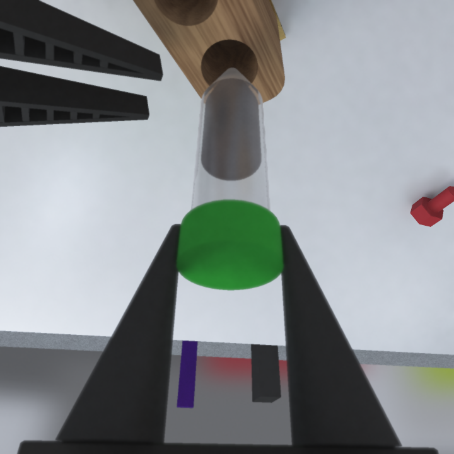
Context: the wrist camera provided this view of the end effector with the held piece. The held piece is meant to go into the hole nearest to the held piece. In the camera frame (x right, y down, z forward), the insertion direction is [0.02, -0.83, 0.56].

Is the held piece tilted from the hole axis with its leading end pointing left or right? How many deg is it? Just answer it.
0°

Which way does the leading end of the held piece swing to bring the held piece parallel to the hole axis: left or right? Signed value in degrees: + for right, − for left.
0

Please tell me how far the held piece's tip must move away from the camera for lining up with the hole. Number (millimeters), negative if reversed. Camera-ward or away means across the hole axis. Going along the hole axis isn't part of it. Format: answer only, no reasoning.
+0.4

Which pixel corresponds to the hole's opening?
(229, 68)

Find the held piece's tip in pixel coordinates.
(232, 74)

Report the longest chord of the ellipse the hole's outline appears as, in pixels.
57

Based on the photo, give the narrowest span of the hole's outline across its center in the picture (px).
54

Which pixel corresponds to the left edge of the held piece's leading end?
(225, 74)

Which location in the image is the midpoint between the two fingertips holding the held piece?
(230, 227)

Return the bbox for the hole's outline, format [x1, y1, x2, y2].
[201, 39, 257, 93]

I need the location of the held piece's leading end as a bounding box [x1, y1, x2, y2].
[225, 67, 239, 80]

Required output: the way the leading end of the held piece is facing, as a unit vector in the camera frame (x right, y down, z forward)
[0.02, -0.83, 0.56]

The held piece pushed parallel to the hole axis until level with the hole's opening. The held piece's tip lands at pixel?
(232, 67)

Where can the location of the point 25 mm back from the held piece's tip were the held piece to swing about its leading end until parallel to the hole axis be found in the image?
(231, 106)

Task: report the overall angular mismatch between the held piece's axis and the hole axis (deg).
0
